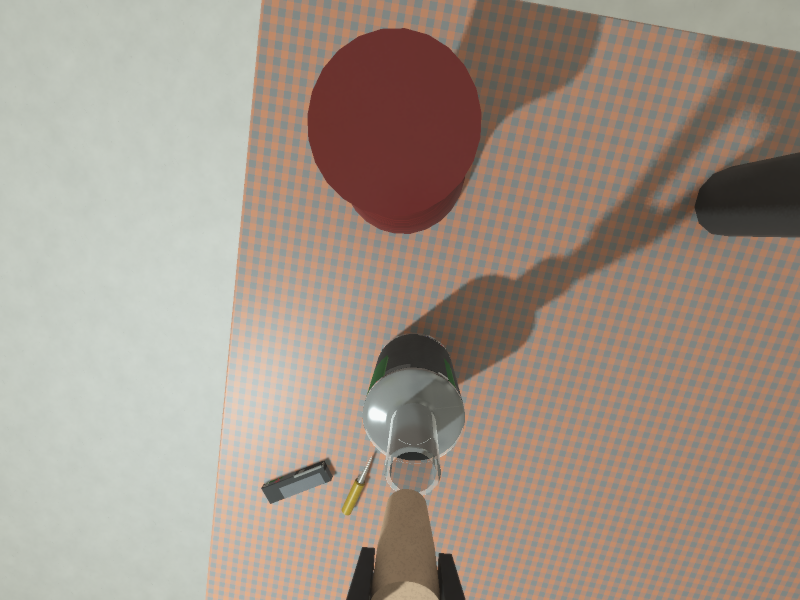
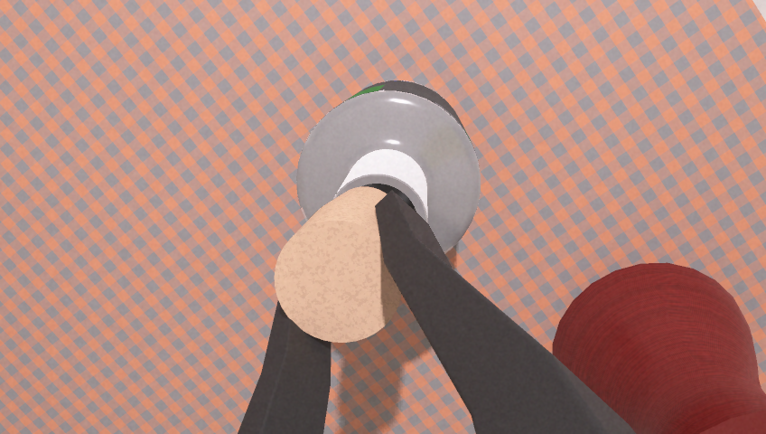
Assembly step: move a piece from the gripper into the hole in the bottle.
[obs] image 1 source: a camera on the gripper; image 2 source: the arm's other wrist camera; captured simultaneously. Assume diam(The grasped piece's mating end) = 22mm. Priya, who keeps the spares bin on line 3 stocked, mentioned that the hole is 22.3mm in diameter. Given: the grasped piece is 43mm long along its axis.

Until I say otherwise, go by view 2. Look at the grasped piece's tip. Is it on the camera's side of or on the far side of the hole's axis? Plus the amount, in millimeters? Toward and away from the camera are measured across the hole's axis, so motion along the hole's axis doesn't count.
Camera's side, 4.1 mm

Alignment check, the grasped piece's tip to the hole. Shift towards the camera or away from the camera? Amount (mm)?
Away, 4.1 mm
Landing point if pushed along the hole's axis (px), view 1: [407, 480]
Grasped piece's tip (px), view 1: [406, 506]
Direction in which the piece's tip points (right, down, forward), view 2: [0.09, -0.25, 0.96]
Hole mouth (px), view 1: [412, 472]
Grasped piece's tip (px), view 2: [365, 221]
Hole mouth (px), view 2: [377, 223]
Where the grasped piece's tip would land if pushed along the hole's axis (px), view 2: [370, 206]
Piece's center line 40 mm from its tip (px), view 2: [340, 278]
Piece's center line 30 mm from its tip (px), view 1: [405, 572]

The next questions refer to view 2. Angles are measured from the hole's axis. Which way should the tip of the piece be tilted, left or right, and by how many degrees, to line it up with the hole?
Left, 1.5 degrees

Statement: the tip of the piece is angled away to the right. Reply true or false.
true
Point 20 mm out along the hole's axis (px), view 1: [412, 504]
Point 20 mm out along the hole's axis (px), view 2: [371, 245]
